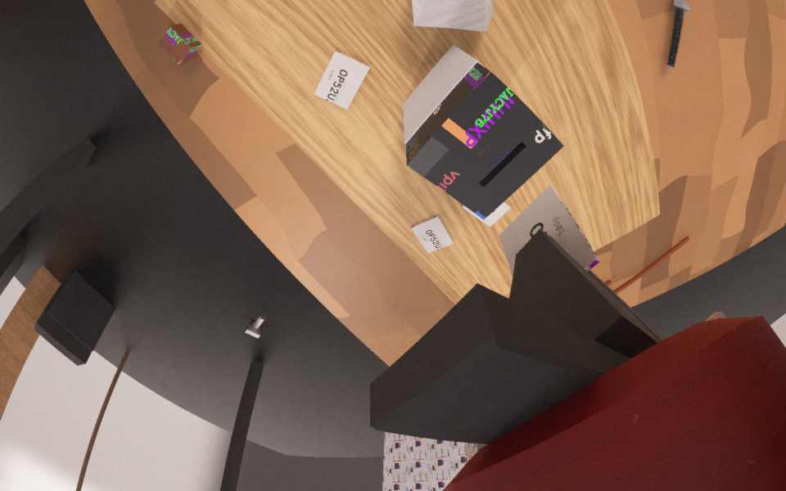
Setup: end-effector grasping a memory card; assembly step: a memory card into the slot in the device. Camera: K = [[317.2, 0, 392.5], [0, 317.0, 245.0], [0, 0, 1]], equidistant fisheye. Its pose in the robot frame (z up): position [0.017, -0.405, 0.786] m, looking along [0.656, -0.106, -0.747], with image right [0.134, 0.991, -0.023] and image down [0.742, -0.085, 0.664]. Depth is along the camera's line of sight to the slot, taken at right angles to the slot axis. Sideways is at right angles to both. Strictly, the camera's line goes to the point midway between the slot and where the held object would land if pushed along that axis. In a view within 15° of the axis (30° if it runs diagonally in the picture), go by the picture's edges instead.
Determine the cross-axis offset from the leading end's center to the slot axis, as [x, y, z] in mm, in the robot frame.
[0.9, 1.2, 0.0]
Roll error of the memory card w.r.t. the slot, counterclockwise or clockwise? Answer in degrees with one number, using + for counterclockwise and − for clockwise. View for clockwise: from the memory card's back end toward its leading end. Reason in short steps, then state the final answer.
Across its leading end, its midline runs from (500, 236) to (551, 186)
Matched to the slot, that would run from (498, 235) to (553, 187)
So it's rolled about 4° counterclockwise
Answer: +4
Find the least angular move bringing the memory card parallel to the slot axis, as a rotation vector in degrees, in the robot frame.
[1, -1, 0]
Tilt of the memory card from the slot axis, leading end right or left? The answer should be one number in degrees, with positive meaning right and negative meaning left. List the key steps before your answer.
Leading end at (525, 212)
10 mm back along its center line: (535, 232)
If it were straight, that would be at (535, 232)
The difference has a component of 0.2 px right
At about 3.32 px/mm, that's 0.2 / 3.32 = 0.1 mm
Its back end leans asin(0.1 / 10) = 1° that way, so its leading end points left
Answer: -1
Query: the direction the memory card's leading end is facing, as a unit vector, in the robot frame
[-0.01, -0.01, -1.00]
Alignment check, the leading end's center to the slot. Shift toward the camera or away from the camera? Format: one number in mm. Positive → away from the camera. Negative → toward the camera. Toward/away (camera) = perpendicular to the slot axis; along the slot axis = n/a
+1.4
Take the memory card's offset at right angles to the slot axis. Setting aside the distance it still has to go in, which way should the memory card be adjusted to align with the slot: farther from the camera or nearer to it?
Farther
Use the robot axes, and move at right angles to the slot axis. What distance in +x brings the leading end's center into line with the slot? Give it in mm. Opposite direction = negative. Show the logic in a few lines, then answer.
Move right ≈ 0.6 mm, along [-0.48, 0.88, 0.00]
Move away from the camera ≈ 1.4 mm, along [0.88, 0.48, 0.00]
x: 0.6 × -0.48 + 1.4 × 0.88 = 0.9 mm
Answer: +0.9
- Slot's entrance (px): (502, 164)
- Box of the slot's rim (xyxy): [478, 141, 526, 187]
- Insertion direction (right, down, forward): [0.02, -0.66, 0.75]
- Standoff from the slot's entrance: 33.7 mm
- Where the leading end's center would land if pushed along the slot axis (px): (499, 163)
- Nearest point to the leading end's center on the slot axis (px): (528, 214)
